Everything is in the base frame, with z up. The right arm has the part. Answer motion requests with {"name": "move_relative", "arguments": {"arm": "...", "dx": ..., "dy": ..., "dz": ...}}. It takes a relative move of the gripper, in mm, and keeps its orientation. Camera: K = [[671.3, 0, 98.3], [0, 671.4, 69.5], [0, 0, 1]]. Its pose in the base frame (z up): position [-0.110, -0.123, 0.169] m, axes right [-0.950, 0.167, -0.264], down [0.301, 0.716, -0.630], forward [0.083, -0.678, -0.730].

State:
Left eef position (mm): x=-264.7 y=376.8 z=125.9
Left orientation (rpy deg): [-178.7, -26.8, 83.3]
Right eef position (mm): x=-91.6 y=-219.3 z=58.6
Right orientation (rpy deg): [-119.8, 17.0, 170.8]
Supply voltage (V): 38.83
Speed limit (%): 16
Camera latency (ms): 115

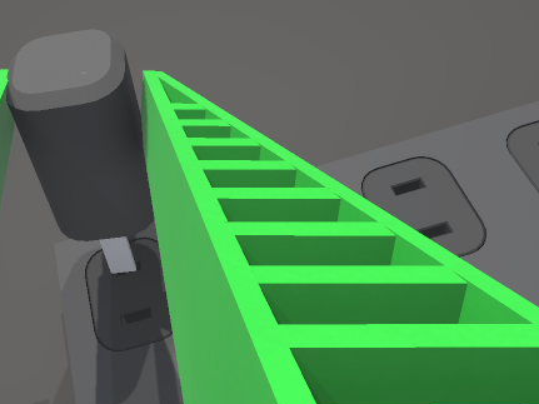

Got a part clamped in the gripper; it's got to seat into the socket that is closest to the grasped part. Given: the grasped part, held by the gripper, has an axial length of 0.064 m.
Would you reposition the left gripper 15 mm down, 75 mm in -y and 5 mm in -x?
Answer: {"name": "move_relative", "arguments": {"arm": "left", "dx": -5.0, "dy": -75.0, "dz": -15.0}}
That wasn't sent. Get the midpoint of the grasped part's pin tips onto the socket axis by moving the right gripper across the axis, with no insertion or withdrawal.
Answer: {"name": "move_relative", "arguments": {"arm": "right", "dx": 1.0, "dy": 9.8, "dz": 0.0}}
